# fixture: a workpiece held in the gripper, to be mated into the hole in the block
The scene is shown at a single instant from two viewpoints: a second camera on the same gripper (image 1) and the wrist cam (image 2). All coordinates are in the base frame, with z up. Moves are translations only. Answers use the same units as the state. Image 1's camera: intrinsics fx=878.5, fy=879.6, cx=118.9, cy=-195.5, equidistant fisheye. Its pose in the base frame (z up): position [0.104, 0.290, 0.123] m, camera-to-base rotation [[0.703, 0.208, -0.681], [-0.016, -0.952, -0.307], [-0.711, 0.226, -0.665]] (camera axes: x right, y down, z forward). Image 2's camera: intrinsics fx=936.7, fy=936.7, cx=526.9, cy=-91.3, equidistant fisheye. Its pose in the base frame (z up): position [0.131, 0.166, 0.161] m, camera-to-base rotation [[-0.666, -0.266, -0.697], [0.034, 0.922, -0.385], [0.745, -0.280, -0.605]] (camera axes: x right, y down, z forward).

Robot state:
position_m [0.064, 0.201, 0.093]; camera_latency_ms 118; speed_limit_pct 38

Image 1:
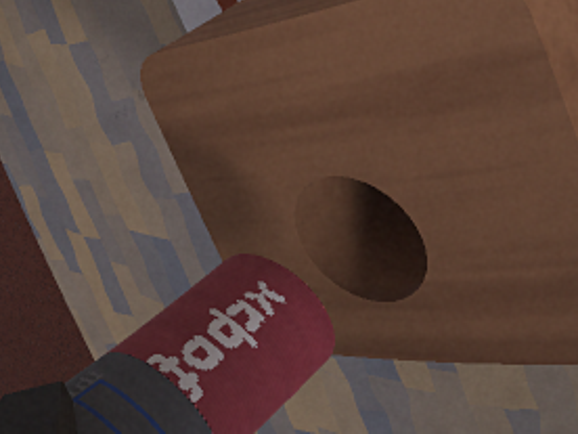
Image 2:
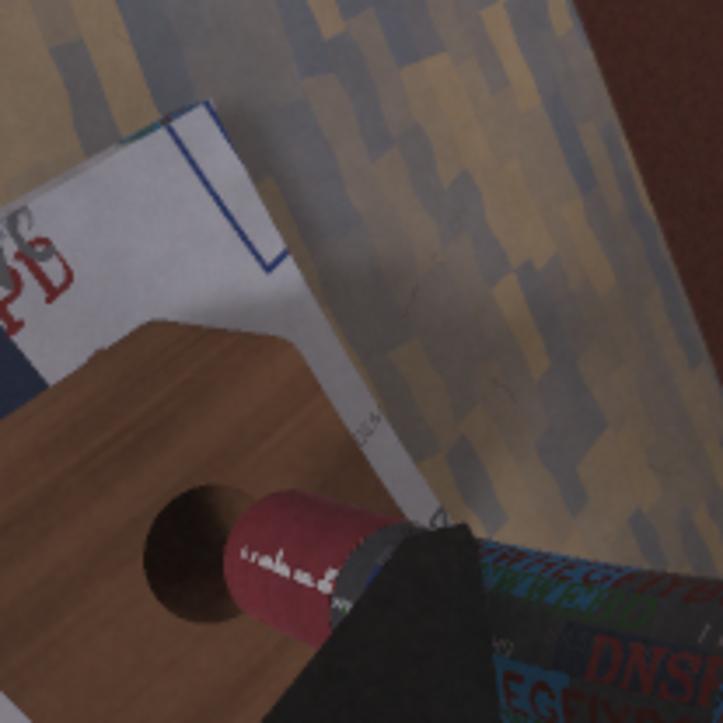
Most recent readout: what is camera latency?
118 ms
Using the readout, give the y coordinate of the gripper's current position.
0.201
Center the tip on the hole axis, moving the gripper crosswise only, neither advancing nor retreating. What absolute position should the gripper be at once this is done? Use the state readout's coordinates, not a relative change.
[0.066, 0.204, 0.093]
